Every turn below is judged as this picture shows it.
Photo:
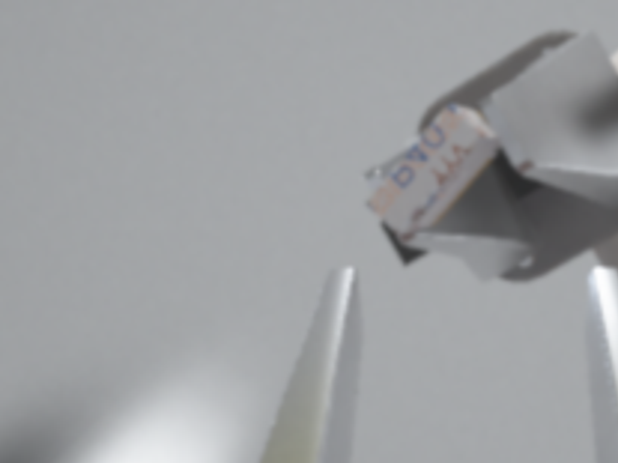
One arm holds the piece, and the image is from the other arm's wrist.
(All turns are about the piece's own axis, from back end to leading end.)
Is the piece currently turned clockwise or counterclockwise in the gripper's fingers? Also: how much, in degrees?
17.9 degrees counterclockwise
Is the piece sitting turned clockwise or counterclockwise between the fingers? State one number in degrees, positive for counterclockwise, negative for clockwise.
17.9
